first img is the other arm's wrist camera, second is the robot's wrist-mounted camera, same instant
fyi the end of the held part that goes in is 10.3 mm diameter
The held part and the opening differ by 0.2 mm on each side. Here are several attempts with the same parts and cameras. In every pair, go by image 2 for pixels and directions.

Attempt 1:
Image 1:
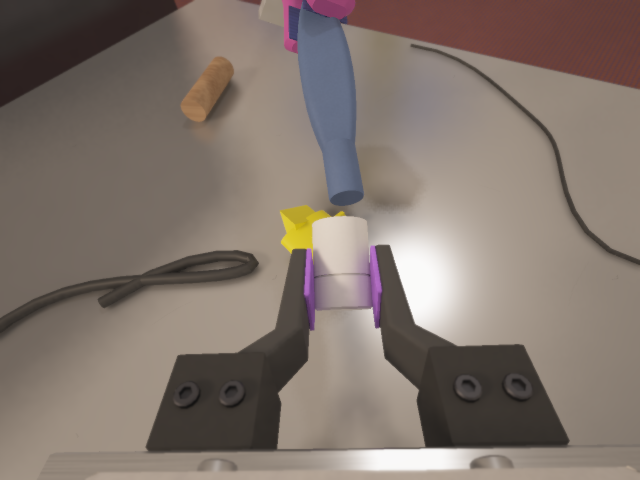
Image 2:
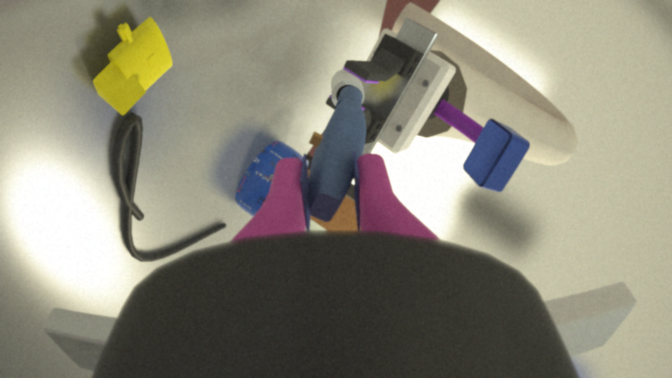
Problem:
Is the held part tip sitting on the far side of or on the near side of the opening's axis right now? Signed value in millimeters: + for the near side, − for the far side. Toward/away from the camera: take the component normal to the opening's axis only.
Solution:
2.1

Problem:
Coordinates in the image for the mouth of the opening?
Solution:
[348, 95]

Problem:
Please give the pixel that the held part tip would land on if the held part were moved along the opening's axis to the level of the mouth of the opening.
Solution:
[350, 91]

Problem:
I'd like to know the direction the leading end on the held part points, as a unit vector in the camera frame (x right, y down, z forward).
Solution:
[0.12, -0.58, 0.81]

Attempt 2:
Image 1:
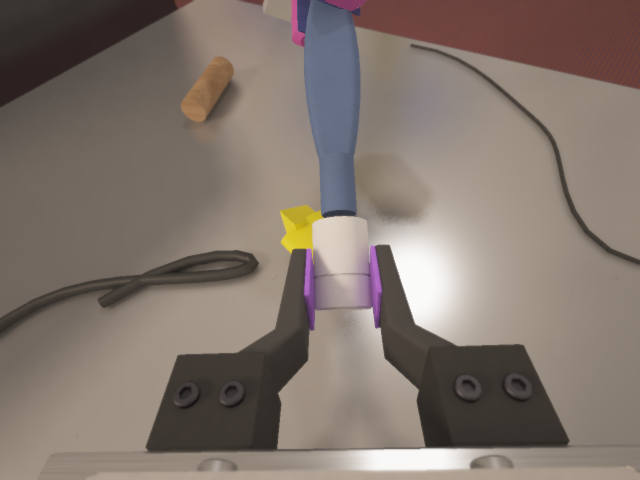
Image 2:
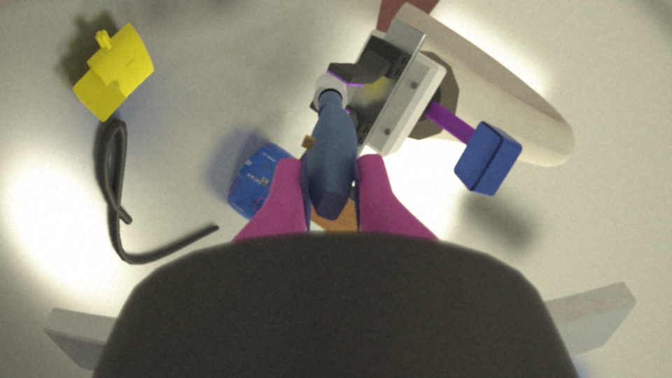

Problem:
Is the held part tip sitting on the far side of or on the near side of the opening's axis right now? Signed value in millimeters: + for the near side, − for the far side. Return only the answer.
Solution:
0.0

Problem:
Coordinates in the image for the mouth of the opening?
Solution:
[330, 99]

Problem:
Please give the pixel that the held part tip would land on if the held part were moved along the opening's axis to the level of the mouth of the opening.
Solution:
[330, 99]

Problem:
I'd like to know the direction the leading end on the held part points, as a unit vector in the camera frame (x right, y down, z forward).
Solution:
[-0.02, -0.55, 0.84]

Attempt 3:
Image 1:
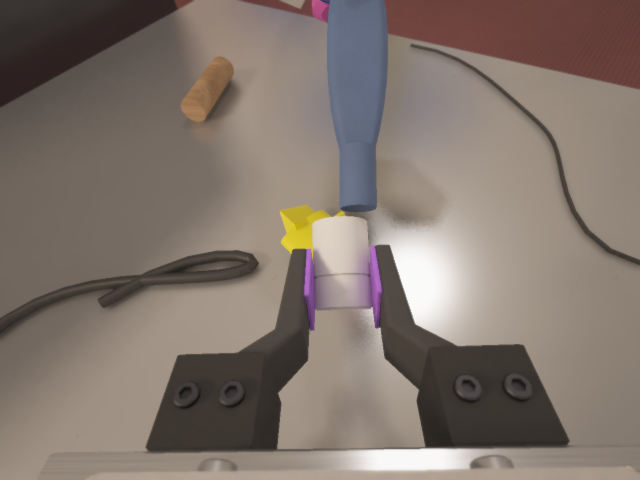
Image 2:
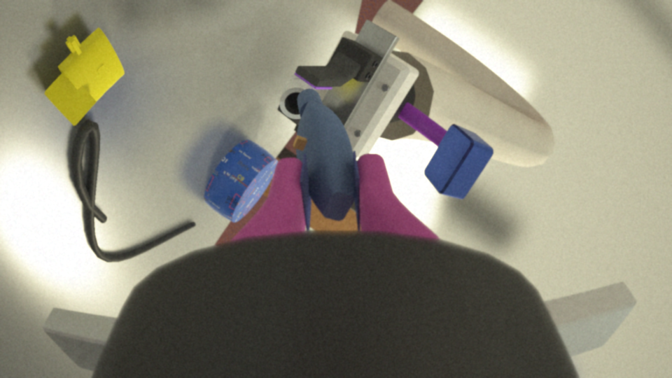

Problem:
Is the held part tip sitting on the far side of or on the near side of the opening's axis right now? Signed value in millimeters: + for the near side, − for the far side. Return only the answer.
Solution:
3.8

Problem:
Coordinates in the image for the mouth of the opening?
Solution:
[296, 103]

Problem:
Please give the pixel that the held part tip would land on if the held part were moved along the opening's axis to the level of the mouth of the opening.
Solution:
[308, 96]

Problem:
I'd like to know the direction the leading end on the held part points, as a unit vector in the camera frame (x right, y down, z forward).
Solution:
[-0.16, -0.56, 0.81]
